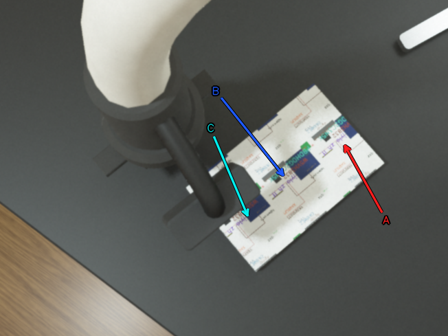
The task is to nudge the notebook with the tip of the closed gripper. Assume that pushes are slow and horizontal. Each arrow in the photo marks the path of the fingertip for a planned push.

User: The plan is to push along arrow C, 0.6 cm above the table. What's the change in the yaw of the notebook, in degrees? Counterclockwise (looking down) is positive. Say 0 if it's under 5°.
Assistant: 34
